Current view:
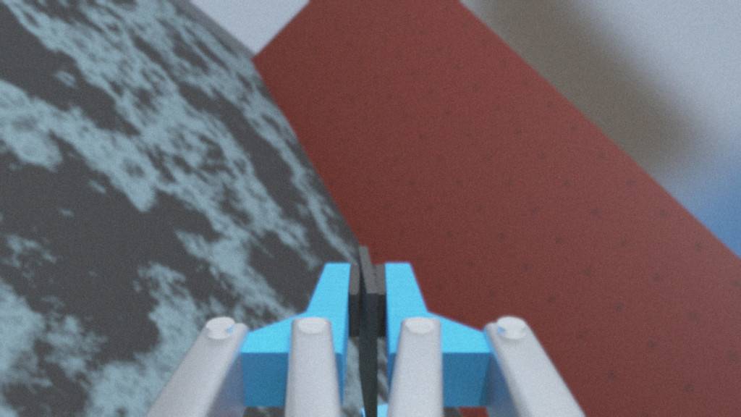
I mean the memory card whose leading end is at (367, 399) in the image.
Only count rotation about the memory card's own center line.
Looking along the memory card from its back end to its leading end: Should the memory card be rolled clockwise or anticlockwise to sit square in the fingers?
clockwise

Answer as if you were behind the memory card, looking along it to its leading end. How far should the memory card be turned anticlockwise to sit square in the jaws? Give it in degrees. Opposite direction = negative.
-5

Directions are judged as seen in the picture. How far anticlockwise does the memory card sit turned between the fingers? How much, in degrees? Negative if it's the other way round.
+5
